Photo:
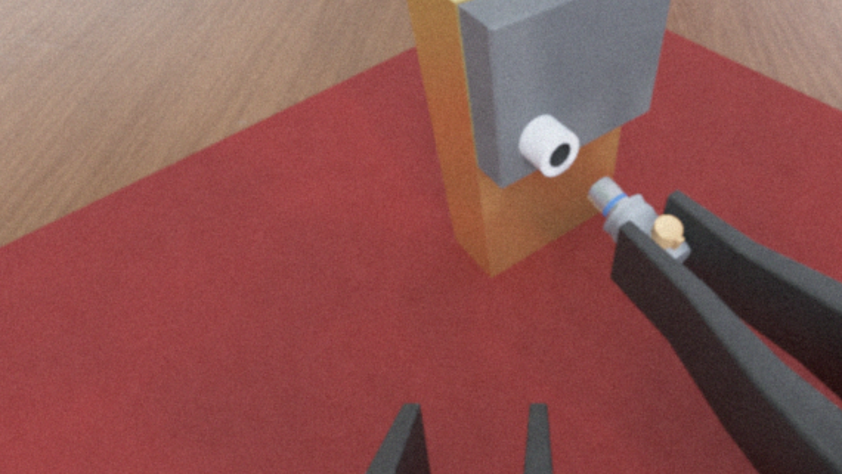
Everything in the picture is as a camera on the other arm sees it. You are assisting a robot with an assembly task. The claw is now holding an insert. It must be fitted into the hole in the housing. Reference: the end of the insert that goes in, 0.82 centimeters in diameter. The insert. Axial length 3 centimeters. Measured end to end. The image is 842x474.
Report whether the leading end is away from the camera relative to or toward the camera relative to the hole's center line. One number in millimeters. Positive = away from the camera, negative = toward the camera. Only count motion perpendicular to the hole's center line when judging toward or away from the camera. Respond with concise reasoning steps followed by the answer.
Leading end at (598, 187), hole at (560, 155)
Gap along the axis ≈ 16.8 mm
Pushed straight in, it lands at (560, 155)
Its miss has a component of 0.0 px toward the camera
Scale that way ≈ 1.98 px/mm
Offset = 0.0 / 1.98 = 0.0 mm
=> 0.0

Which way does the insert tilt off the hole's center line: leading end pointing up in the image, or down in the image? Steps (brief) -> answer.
Leading end at (598, 187)
10 mm back along its center line: (621, 212)
If it were straight, that would be at (623, 208)
The difference has a component of 4.2 px down in the image
At about 3.74 px/mm, that's 4.2 / 3.74 = 1.1 mm
Its tail end leans asin(1.1 / 10) = 6° that way, so its leading end points up in the image
=> up

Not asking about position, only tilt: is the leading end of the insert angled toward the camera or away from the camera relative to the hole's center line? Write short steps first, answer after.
If it were straight, the insert would be seen about 60° from end-on
It's seen about 69° from end-on
Its tail end leans 69 - 60 = 9° away from the camera, so its leading end points toward the camera
=> toward

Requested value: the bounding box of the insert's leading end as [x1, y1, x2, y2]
[587, 177, 609, 197]

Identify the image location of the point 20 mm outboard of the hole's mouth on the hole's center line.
(606, 194)
